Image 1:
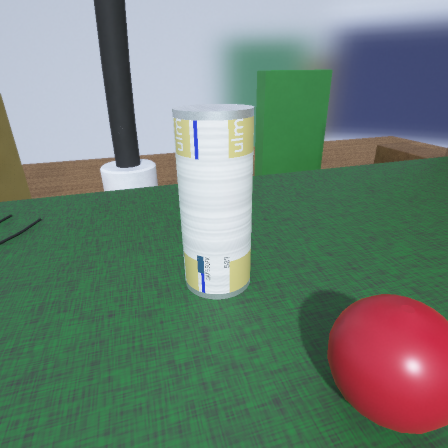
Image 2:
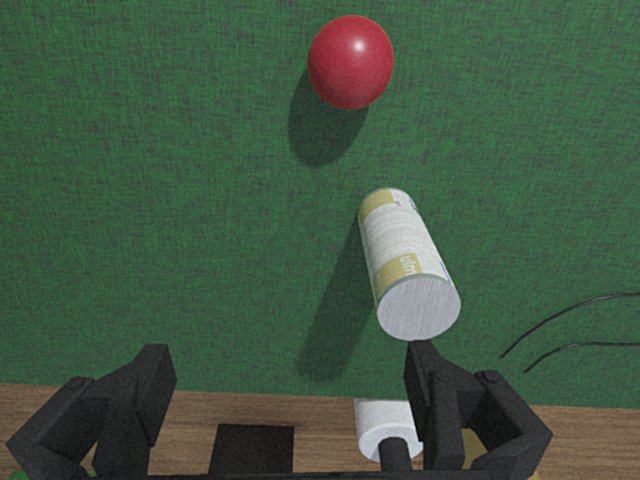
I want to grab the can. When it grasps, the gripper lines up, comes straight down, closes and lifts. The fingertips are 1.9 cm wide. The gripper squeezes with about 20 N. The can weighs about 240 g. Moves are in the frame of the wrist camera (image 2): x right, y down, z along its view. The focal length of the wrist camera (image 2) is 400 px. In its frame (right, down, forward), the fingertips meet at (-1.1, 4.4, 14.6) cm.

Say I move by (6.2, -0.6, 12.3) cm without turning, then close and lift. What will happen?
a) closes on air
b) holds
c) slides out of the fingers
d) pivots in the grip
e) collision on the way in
b

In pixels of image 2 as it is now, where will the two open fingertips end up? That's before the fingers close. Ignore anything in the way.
(331, 297) and (457, 295)
